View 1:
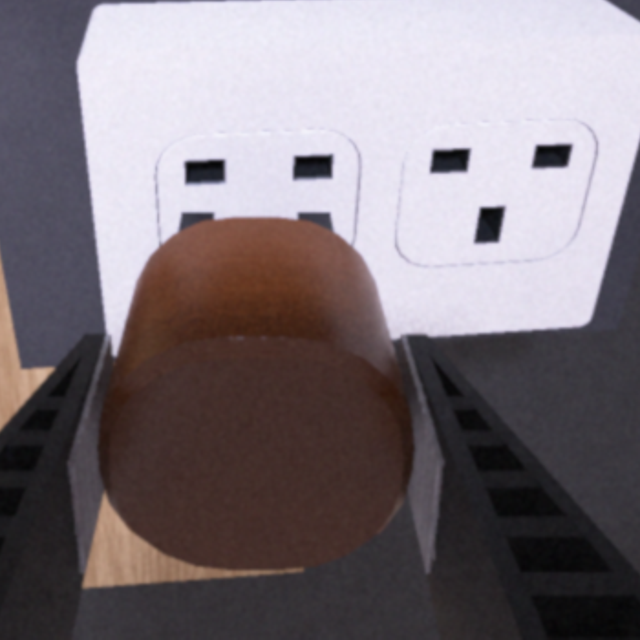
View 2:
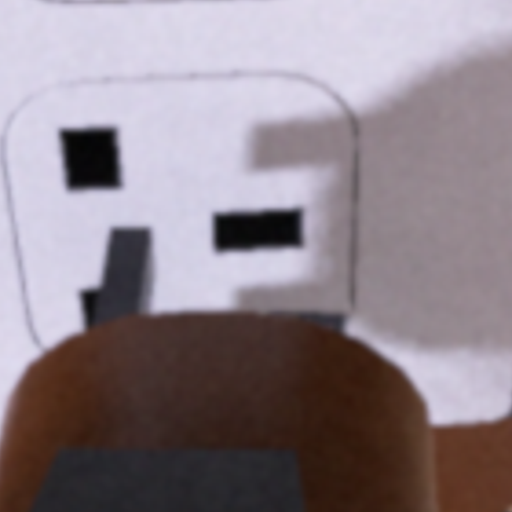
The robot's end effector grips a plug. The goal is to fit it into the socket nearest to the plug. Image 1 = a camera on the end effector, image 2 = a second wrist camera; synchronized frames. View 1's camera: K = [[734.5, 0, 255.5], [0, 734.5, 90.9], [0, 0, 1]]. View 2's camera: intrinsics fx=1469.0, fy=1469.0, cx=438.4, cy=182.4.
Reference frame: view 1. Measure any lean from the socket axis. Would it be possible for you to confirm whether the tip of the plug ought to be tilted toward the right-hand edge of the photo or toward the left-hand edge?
It ought to be tilted toward the left-hand edge.

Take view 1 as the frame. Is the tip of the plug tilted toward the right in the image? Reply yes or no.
yes

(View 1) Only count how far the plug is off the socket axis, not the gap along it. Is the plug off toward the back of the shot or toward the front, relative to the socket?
Toward the back

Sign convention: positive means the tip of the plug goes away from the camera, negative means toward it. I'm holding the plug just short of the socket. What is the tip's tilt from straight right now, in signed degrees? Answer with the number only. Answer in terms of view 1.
7

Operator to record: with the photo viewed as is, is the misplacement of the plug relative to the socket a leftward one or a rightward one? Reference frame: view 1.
Leftward

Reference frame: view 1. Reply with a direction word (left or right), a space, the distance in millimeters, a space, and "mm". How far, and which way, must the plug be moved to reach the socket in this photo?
right 2.3 mm
